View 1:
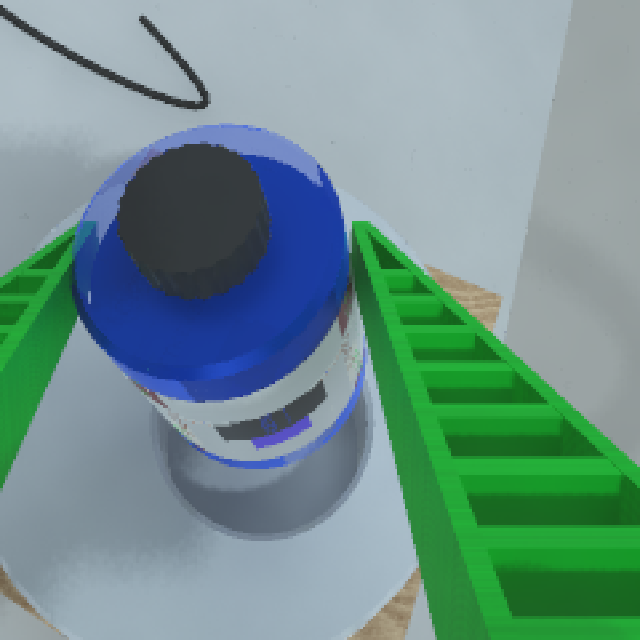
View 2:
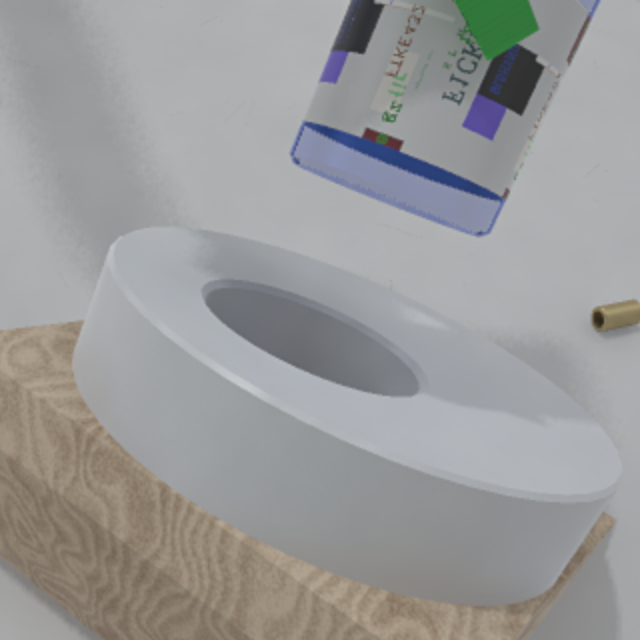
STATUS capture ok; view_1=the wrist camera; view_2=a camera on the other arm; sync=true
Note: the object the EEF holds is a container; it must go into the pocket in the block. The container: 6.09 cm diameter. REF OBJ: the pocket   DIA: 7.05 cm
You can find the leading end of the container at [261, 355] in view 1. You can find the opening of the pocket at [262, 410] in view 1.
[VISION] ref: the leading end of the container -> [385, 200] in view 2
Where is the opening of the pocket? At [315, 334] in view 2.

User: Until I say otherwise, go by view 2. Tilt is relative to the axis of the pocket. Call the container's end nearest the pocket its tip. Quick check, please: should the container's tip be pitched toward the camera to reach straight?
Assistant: No
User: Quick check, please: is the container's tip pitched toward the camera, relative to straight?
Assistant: Yes
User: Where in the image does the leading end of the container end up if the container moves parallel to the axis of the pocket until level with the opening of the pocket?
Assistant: [321, 336]
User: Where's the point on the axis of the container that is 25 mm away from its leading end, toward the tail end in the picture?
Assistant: [424, 112]
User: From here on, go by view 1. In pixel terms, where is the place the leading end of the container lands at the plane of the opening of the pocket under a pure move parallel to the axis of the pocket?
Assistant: [262, 404]
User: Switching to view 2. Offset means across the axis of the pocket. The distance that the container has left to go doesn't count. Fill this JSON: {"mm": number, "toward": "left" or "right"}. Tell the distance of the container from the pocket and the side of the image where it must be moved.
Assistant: {"mm": 2.0, "toward": "left"}
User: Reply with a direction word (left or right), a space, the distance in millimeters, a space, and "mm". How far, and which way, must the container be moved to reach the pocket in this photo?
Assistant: left 2.0 mm
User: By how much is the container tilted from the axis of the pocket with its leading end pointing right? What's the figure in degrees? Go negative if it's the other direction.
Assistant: 2
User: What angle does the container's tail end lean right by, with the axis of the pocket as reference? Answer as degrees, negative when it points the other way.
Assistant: -2
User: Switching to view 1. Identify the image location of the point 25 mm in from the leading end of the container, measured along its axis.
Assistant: [245, 321]
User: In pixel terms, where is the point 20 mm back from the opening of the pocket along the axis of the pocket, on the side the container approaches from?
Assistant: [262, 390]
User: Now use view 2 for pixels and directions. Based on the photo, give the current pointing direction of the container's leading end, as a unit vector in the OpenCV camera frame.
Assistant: [-0.35, 0.89, 0.29]
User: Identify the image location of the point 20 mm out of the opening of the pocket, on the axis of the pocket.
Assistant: [343, 274]
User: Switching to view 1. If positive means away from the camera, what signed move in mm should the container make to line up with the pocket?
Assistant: -2.0 mm
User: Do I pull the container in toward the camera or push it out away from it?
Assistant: Pull it in toward the camera, 2.0 mm.
